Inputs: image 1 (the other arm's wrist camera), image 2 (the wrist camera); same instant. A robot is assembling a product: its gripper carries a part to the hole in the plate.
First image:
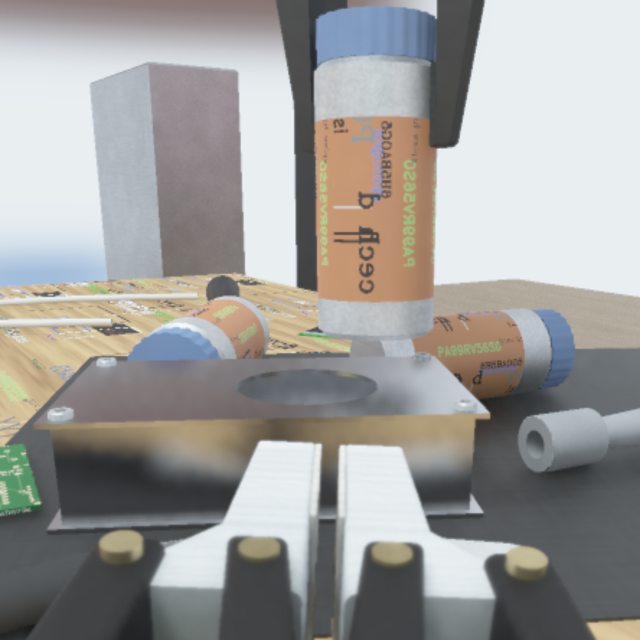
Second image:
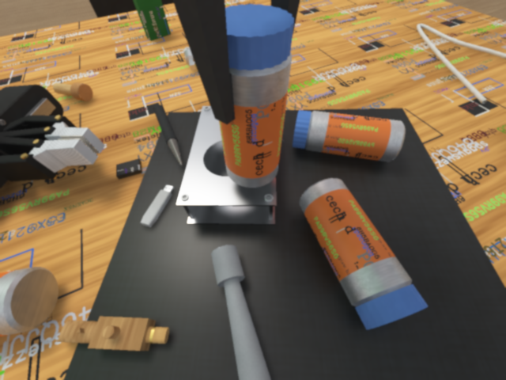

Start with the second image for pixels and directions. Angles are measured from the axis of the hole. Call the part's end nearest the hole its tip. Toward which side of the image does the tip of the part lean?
Left
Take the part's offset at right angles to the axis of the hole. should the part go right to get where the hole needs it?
no
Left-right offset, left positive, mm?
-17.0 mm
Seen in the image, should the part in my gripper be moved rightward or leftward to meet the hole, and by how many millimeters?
Leftward, 17.0 mm
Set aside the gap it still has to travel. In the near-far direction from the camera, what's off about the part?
It's too near the camera.
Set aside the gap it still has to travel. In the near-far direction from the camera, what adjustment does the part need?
Move it farther from the camera.
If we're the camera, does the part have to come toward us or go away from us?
away from us
